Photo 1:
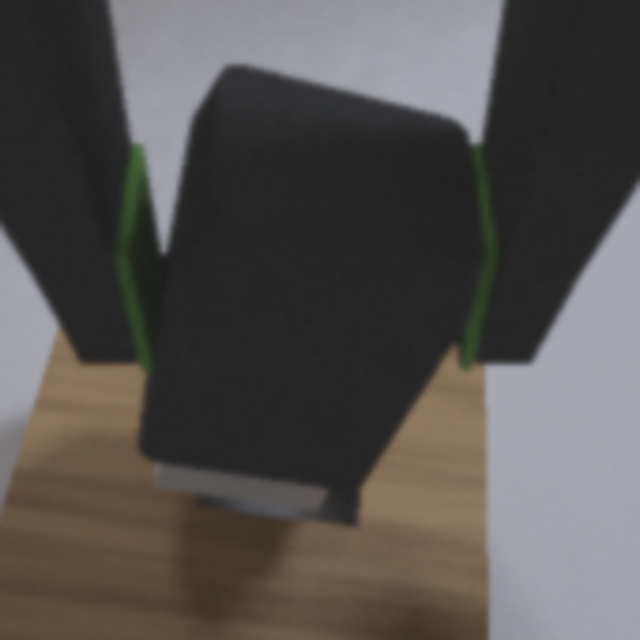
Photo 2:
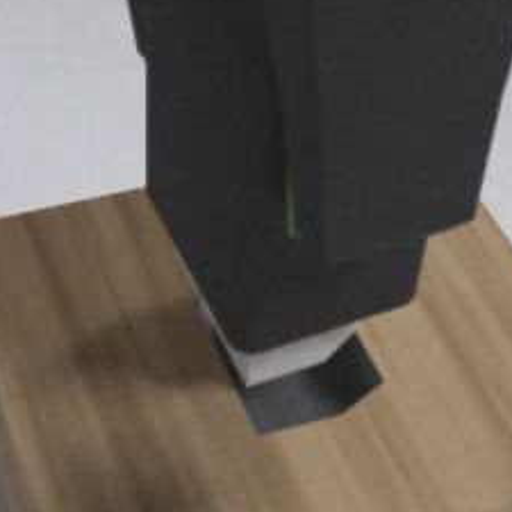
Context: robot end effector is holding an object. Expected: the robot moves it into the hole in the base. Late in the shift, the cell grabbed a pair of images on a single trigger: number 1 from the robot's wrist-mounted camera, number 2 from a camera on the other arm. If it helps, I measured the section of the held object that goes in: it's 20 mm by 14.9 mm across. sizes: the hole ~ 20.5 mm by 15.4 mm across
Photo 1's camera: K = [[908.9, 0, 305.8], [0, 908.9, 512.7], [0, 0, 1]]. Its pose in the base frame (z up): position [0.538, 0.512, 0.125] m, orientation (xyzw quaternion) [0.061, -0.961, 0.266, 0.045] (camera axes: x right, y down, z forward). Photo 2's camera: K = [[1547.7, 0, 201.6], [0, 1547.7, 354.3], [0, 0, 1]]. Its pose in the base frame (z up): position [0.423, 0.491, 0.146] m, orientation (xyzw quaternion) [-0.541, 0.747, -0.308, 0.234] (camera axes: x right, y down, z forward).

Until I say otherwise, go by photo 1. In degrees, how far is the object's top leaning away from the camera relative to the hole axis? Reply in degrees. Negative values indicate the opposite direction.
0
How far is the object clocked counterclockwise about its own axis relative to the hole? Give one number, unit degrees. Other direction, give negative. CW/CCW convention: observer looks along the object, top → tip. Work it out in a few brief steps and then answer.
Across its tip, its midline runs from (159, 436) to (316, 460)
Matched to the hole, that would run from (160, 430) to (315, 466)
So it's rolled about 5° counterclockwise
Answer: +5
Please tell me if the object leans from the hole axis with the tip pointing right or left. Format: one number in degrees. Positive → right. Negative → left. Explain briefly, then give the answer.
Tip at (239, 448)
30 mm back along its center line: (302, 285)
If it were straight, that would be at (256, 274)
The difference has a component of 46.9 px right
At about 10.25 px/mm, that's 46.9 / 10.25 = 4.6 mm
Its top leans asin(4.6 / 30) = 9° that way, so its tip points left
Answer: -9
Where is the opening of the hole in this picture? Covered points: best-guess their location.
(284, 465)
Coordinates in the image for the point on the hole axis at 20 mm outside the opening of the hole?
(302, 366)
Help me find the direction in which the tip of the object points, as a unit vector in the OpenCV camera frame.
[-0.27, 0.47, 0.84]
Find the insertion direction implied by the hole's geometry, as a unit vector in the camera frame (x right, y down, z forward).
[-0.12, 0.51, 0.85]
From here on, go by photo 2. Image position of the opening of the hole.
(293, 353)
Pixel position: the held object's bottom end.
(271, 299)
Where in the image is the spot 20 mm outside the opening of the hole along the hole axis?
(298, 210)
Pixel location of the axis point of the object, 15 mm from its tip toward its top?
(280, 206)
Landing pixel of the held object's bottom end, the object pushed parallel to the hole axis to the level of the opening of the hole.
(271, 318)
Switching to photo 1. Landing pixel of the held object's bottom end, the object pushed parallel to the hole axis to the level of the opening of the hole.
(238, 461)
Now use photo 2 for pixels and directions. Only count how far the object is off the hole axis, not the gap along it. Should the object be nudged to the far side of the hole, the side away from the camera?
No
